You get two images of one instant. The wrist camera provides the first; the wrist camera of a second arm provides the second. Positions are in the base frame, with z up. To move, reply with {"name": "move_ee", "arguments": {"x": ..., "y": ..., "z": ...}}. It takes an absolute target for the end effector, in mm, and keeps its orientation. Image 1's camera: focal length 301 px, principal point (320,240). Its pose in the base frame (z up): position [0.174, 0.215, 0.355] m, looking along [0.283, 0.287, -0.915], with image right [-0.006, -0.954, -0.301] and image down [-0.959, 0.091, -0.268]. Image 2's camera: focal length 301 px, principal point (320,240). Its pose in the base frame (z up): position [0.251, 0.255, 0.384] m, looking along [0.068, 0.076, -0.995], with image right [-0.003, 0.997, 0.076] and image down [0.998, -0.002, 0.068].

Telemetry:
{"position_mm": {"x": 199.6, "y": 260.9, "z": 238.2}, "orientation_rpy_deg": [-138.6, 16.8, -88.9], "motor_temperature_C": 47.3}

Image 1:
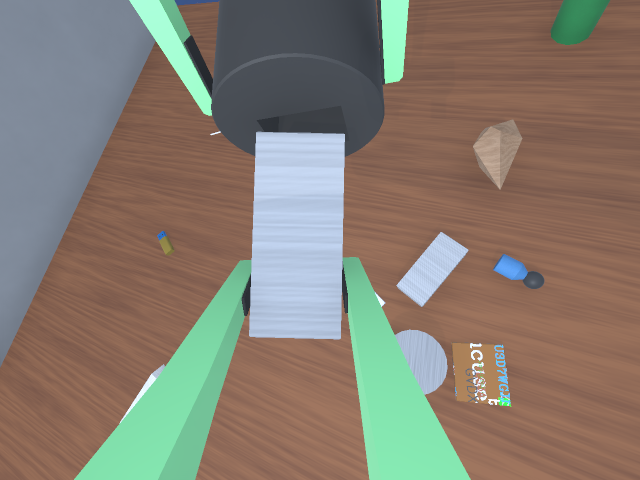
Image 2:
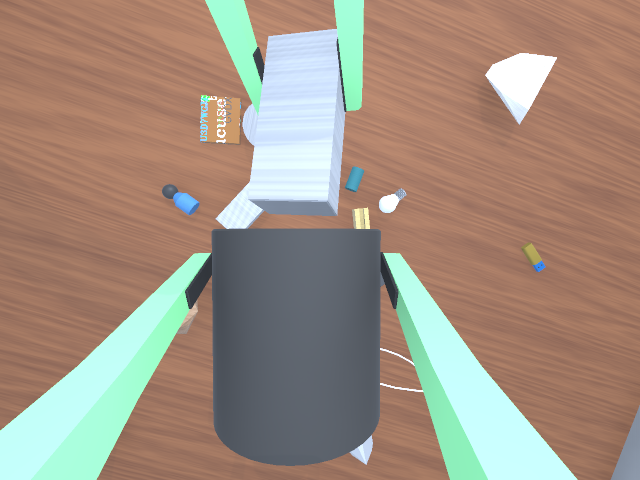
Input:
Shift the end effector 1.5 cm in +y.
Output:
{"name": "move_ee", "arguments": {"x": 199.6, "y": 275.9, "z": 238.2}}
